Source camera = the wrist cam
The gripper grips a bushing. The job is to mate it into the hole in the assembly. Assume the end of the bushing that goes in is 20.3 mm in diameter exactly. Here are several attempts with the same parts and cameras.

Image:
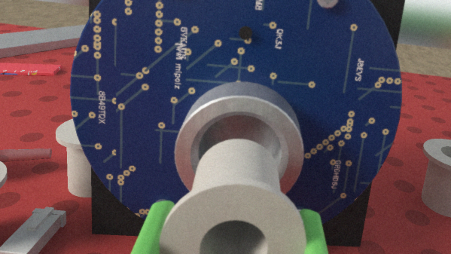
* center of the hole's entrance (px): [239, 156]
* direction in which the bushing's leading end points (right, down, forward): [-0.10, -0.24, 0.97]

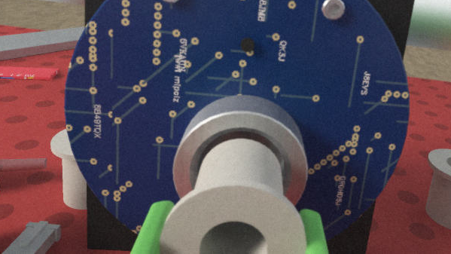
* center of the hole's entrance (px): [240, 174]
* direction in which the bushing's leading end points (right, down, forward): [-0.06, -0.24, 0.97]

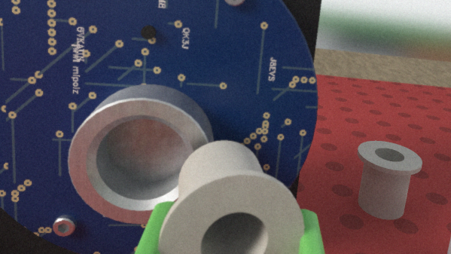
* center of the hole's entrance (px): [141, 164]
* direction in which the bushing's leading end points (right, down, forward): [-0.27, -0.17, 0.95]

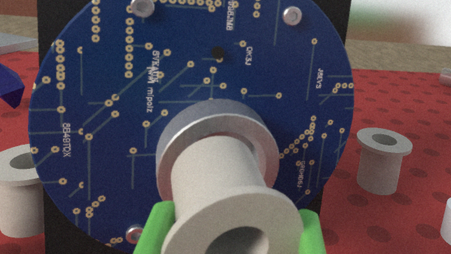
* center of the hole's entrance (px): [221, 171]
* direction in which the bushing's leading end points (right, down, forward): [-0.34, -0.34, 0.87]

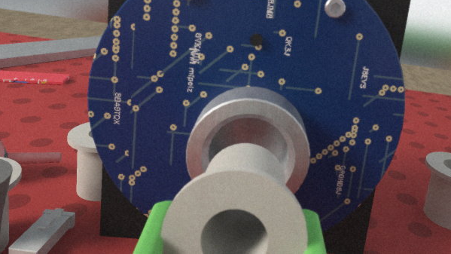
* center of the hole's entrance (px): [248, 158]
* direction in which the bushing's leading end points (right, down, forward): [-0.03, -0.10, 0.99]

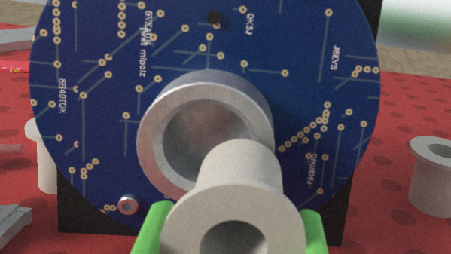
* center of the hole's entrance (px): [206, 148]
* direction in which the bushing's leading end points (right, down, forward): [-0.06, -0.23, 0.97]

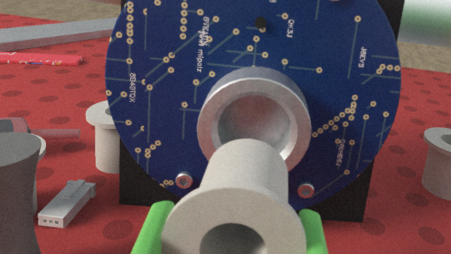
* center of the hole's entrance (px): [254, 132]
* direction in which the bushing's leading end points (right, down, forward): [0.01, -0.26, 0.97]

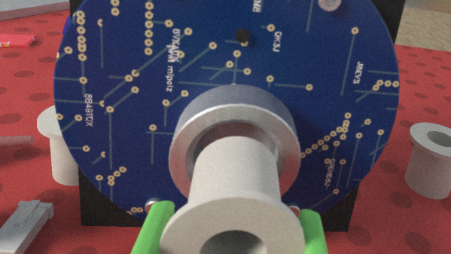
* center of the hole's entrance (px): [236, 162]
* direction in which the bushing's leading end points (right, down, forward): [-0.10, -0.35, 0.93]
